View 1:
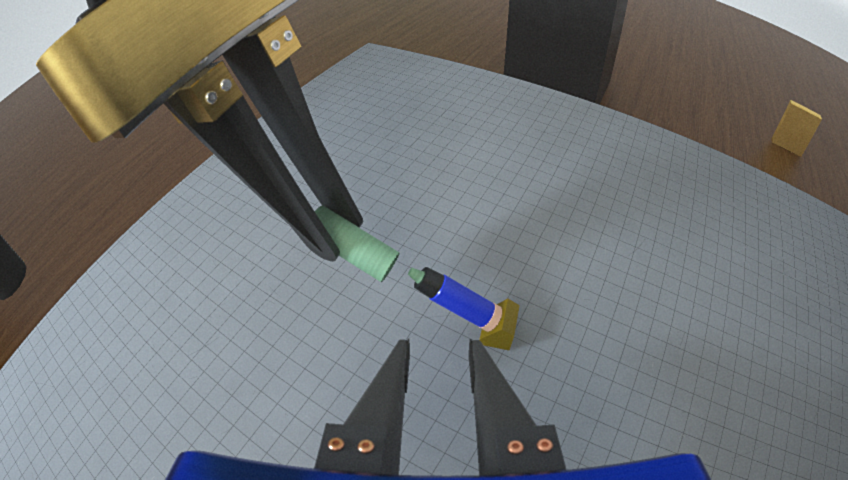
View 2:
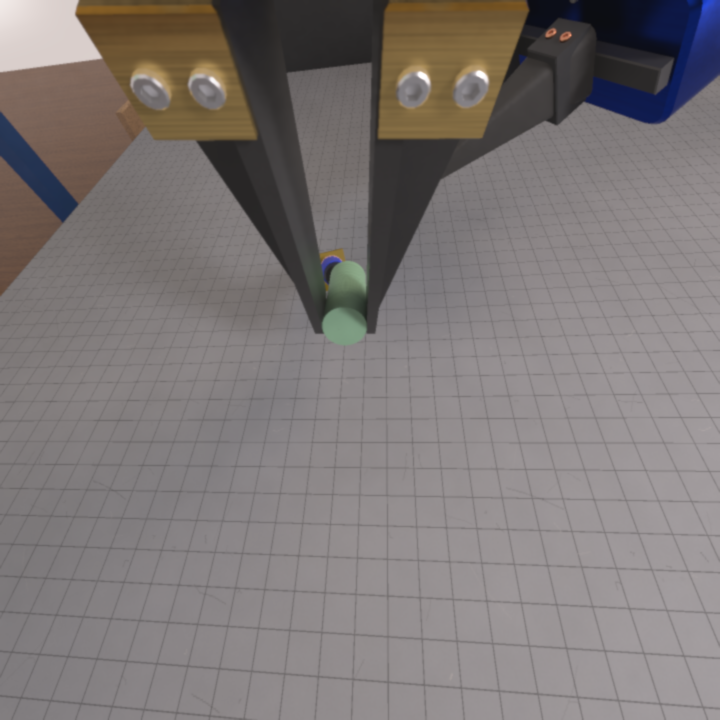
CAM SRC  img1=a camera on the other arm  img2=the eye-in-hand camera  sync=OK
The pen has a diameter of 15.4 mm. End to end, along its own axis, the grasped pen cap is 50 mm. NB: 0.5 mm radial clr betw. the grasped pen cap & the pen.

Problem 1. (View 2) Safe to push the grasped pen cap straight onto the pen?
No. Swing the grasped pen cap's tail end 8° to the right and 16° toward the top of the picture, pivoting on its leading end. Move the grasped pen cap 4.4 mm to the left and 1.5 mm toward the bottom of the picture. Then slide it straight on.
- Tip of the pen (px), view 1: [410, 271]
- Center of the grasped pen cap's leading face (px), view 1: [390, 267]
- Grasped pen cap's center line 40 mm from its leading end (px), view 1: [329, 229]
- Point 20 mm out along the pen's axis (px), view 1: [379, 253]
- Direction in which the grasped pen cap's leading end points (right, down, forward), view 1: [0.86, 0.51, -0.06]
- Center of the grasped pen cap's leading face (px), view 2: [348, 277]
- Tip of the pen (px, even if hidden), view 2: [338, 278]
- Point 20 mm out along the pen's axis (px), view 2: [341, 283]
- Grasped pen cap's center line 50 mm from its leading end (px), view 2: [344, 326]
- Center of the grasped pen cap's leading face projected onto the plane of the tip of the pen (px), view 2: [346, 275]
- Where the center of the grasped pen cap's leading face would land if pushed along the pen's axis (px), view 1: [408, 277]

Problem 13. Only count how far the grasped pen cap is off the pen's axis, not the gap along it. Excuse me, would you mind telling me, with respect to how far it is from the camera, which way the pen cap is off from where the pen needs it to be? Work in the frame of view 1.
Too near the camera

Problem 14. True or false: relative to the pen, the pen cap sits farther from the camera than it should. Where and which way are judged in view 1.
False
